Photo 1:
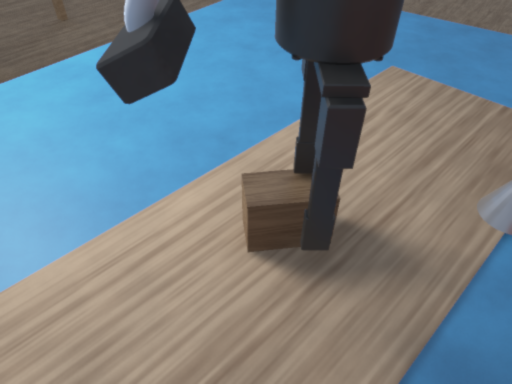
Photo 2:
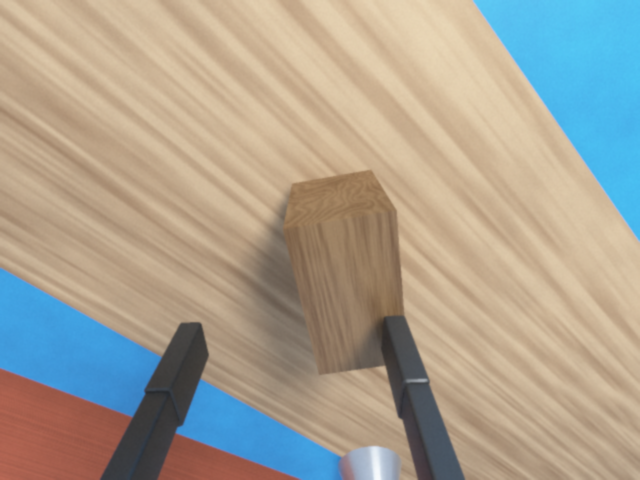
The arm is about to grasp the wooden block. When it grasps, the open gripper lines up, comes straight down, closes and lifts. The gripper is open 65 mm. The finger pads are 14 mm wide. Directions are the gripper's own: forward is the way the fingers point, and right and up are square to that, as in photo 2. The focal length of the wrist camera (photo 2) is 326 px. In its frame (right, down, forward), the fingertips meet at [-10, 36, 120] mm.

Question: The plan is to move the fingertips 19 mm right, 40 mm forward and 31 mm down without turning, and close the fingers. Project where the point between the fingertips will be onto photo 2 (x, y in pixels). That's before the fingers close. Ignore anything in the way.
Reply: [338, 325]

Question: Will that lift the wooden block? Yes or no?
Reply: No

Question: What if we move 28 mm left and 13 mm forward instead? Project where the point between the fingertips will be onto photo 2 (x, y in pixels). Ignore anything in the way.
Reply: [227, 315]
